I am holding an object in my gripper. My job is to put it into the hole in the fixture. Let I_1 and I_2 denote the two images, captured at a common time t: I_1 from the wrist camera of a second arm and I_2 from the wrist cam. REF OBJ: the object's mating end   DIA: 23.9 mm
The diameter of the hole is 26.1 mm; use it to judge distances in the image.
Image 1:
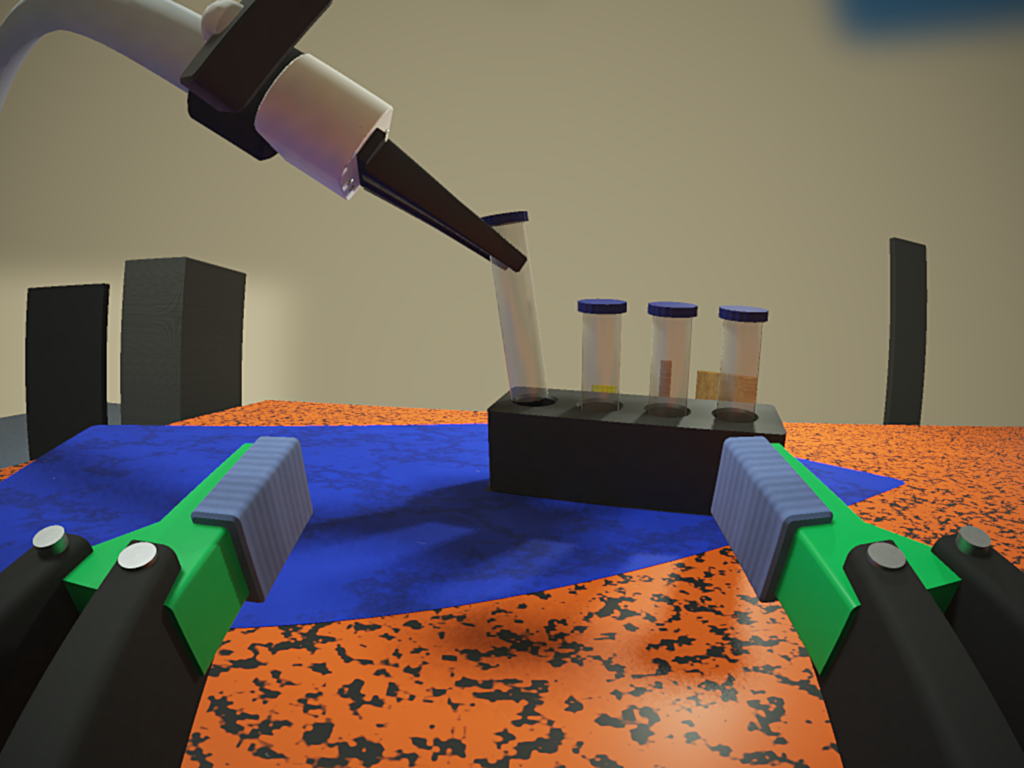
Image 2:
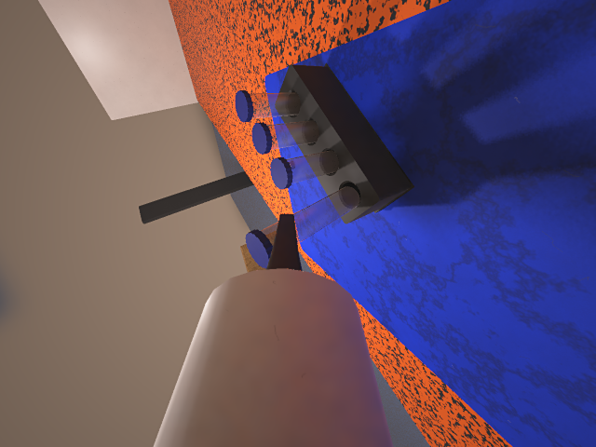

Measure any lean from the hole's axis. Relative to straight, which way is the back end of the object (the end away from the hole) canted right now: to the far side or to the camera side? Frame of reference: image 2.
Camera side

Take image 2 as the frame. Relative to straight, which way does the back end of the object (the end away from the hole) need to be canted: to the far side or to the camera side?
Far side

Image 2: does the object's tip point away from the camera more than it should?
yes

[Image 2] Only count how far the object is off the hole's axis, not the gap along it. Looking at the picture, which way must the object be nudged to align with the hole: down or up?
Up

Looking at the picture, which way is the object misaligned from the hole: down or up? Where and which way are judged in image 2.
Down

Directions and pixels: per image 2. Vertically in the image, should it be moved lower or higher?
Higher

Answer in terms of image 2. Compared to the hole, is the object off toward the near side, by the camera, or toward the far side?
Toward the near side, 1.9 mm.

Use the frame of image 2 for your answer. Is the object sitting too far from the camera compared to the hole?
No

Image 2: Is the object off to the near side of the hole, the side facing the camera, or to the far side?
near

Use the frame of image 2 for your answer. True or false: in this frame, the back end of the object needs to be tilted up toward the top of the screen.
True

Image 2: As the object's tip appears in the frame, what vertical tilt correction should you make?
Tip tilted down

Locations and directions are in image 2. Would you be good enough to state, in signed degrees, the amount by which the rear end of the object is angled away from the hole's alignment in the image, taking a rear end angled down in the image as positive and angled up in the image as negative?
+6°
